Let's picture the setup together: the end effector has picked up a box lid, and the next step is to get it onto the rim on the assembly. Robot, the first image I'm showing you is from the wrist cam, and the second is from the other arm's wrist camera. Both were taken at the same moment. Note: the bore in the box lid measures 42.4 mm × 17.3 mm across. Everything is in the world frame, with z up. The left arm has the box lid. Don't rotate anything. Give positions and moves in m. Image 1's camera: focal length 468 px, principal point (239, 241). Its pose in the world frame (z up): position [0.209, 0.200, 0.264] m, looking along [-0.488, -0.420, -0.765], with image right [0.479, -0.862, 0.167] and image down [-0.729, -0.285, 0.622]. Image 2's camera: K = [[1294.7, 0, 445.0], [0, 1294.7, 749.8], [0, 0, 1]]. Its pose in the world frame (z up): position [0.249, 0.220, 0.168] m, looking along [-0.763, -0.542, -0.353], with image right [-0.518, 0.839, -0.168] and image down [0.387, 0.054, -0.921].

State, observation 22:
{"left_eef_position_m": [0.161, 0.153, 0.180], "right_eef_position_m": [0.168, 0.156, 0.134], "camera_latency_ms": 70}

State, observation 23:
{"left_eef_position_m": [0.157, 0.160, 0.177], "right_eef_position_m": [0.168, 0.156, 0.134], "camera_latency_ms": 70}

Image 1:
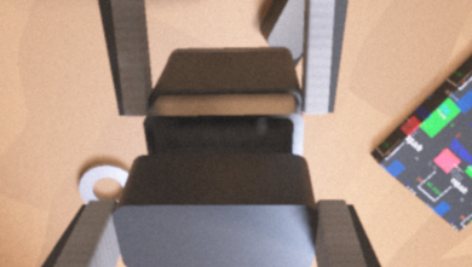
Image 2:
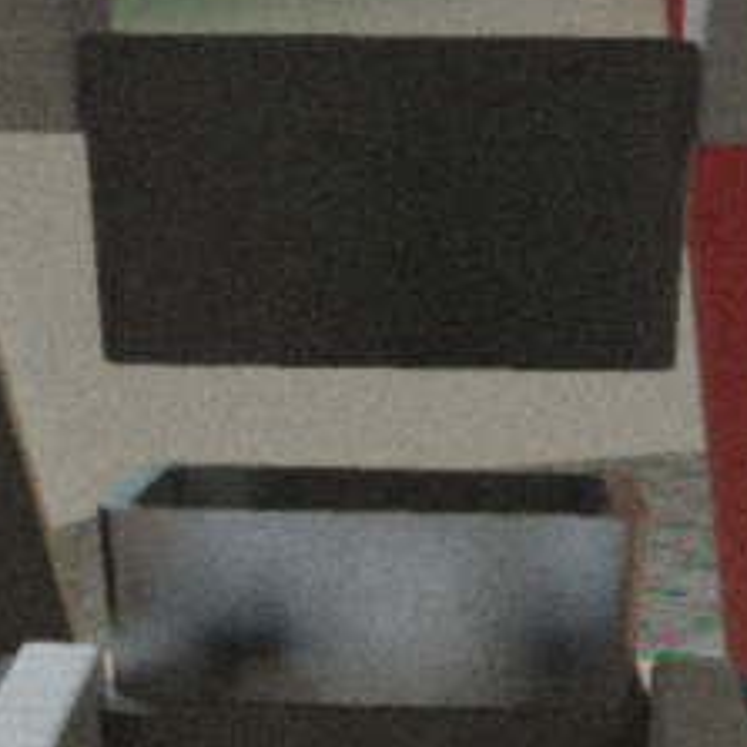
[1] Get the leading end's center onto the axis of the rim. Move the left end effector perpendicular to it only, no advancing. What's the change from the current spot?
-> [0.007, 0.003, 0.000]
